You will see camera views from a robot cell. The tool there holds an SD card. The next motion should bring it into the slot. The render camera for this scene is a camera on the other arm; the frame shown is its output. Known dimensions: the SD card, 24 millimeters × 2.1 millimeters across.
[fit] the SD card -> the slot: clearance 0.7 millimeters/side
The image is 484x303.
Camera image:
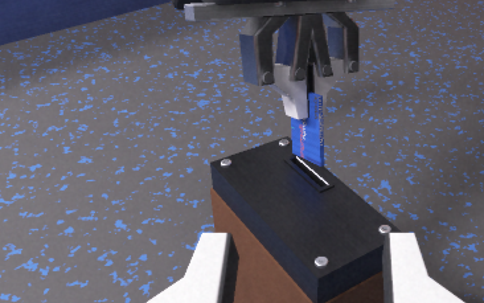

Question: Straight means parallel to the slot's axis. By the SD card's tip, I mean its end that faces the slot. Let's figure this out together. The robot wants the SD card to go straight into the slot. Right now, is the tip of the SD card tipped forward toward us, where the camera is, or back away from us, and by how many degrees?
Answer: Forward toward us, 15.7 degrees.

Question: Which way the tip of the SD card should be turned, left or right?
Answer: It should be turned to the left.

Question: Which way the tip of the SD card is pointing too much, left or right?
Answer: It points too much to the right.

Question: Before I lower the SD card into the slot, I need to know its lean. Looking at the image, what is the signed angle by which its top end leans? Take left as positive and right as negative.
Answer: 3.1°

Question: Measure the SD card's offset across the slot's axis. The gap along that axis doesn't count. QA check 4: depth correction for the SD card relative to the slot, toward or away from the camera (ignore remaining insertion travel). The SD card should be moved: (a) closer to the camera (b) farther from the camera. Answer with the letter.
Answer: a
